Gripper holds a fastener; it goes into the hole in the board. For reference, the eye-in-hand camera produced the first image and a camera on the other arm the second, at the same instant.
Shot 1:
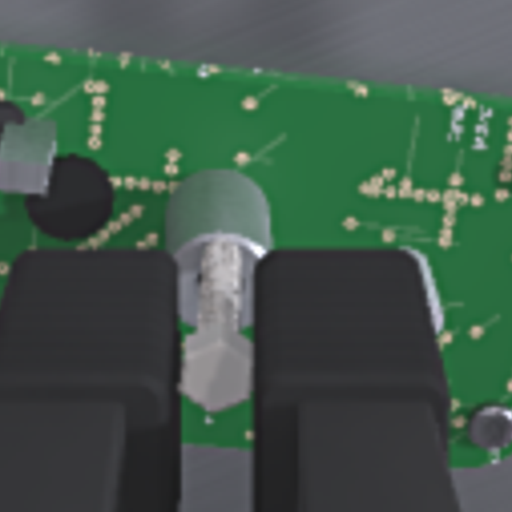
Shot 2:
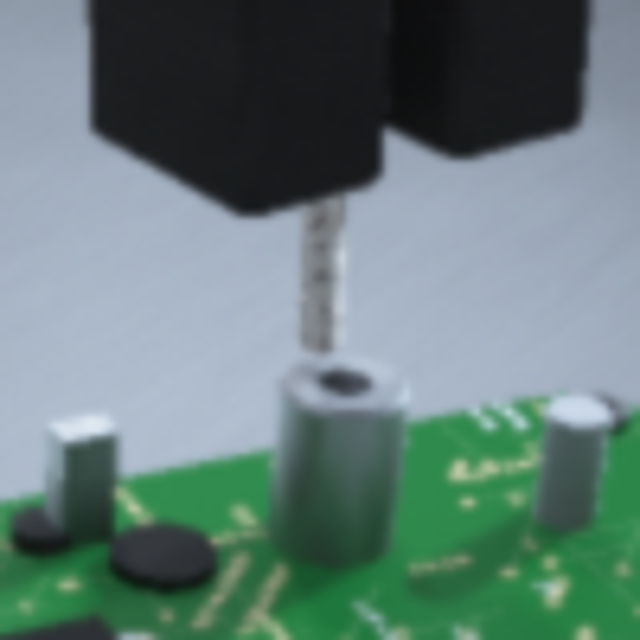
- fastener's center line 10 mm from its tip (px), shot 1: [219, 318]
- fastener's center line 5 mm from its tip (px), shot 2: [321, 278]
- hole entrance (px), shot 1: [219, 285]
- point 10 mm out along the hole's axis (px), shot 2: [358, 246]
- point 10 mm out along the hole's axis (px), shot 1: [222, 355]
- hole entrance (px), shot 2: [345, 382]
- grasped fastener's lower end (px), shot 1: [221, 256]
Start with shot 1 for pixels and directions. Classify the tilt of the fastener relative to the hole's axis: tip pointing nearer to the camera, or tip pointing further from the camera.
further
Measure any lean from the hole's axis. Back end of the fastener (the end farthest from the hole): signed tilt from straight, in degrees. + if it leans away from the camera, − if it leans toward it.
-3°
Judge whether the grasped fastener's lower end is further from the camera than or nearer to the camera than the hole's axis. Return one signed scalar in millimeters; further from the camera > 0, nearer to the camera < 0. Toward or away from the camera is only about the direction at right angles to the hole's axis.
-3.2
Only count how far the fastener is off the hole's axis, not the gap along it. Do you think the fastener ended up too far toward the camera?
Yes
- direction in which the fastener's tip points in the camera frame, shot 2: [0.04, 0.87, 0.49]
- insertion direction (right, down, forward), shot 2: [-0.02, 0.86, 0.51]
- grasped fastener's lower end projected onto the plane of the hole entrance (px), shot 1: [221, 248]
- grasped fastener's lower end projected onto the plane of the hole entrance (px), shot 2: [318, 362]
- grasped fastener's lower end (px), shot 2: [319, 345]
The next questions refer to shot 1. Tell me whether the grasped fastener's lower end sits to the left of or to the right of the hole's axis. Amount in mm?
0.2 mm right
